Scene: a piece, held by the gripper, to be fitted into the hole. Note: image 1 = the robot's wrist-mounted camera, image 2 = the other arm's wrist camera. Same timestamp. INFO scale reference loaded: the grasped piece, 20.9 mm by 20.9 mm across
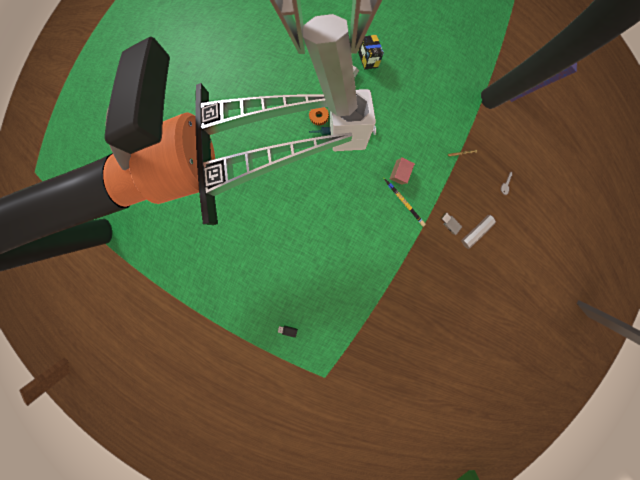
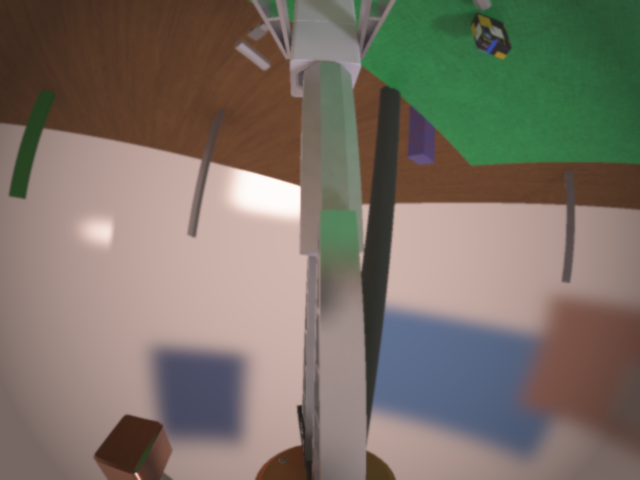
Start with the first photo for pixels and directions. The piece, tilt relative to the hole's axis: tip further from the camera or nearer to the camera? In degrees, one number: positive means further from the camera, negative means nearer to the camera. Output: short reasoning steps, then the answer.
If it were straight, the piece would be seen about 31° from end-on
It's seen about 30° from end-on
Its back end leans 31 - 30 = 1° nearer to the camera, so its tip points further from the camera
Answer: 1
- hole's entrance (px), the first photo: (352, 106)
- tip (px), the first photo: (342, 103)
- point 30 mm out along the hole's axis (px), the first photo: (356, 84)
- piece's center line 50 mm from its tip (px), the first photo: (333, 62)
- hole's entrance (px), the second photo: (323, 81)
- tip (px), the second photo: (326, 78)
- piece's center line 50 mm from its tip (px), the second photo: (329, 175)
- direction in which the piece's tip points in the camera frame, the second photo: [-0.01, -0.99, 0.16]
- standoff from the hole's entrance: 3.8 mm
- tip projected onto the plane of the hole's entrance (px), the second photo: (326, 72)
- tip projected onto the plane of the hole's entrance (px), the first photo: (342, 106)
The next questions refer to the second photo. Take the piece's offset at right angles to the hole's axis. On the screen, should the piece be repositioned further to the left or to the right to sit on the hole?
It should be repositioned further to the left.
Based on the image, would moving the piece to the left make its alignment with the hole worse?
No
